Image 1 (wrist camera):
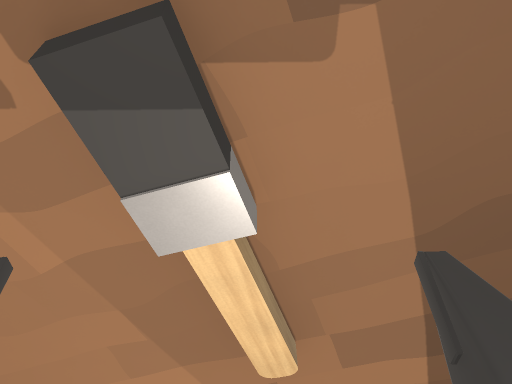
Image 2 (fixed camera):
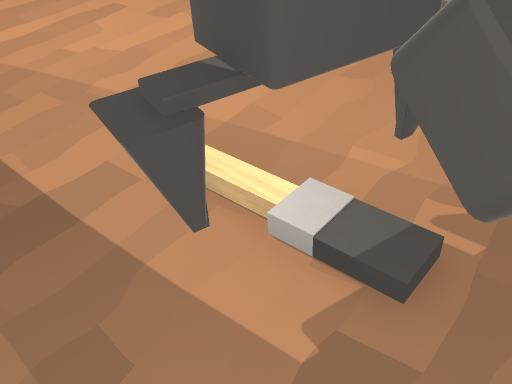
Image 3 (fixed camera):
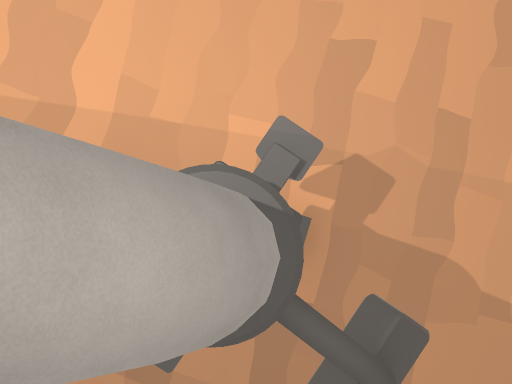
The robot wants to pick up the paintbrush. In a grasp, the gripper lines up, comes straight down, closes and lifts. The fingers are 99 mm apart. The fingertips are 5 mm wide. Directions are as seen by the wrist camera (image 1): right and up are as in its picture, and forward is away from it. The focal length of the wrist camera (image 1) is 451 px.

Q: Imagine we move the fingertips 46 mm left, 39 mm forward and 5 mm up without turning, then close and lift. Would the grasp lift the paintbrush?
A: No.
